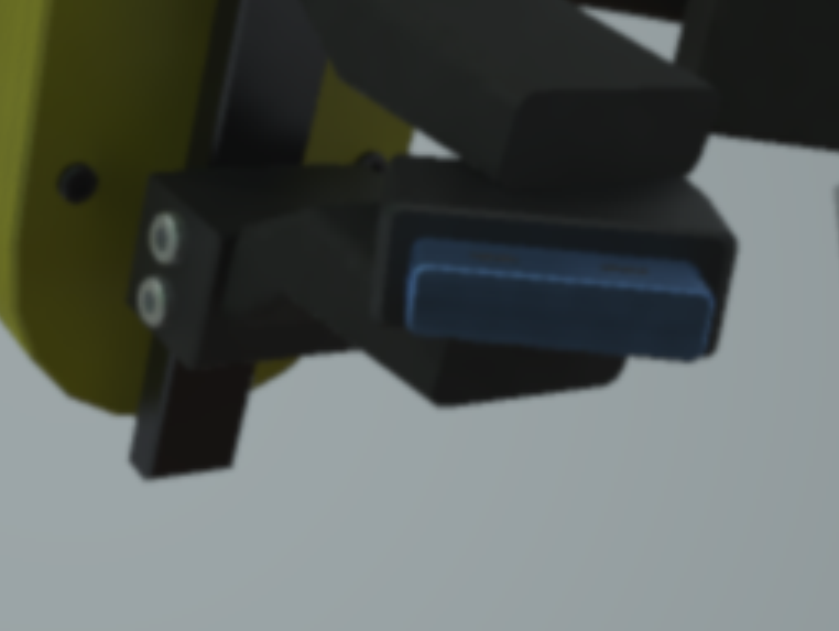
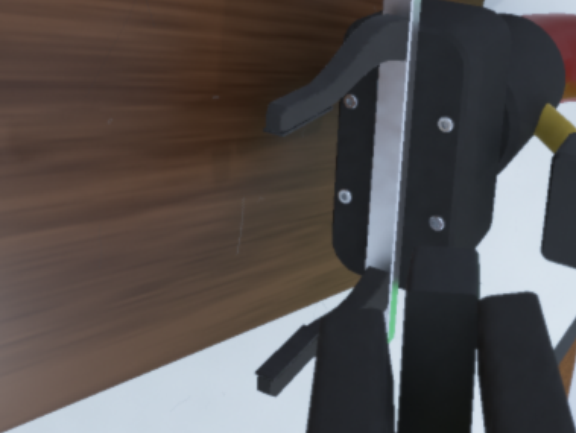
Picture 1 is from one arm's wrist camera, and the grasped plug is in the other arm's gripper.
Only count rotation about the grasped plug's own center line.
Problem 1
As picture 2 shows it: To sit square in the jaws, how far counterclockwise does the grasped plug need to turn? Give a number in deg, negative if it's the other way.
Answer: 8

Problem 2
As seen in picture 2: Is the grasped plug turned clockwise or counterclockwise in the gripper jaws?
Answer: clockwise

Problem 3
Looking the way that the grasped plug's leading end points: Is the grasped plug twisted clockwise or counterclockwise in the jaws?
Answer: clockwise

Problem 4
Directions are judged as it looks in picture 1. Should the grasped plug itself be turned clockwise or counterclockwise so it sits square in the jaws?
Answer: clockwise
